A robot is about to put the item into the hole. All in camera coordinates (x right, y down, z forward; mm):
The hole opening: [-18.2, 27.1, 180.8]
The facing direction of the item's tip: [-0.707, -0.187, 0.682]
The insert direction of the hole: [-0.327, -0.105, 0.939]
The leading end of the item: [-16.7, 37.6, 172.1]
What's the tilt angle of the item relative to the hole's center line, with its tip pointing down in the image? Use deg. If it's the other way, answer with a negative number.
-6
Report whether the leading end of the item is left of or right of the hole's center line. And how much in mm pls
Left, 2 mm
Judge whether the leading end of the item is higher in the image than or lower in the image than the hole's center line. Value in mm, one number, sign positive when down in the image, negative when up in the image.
9
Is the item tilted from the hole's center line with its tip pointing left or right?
Left
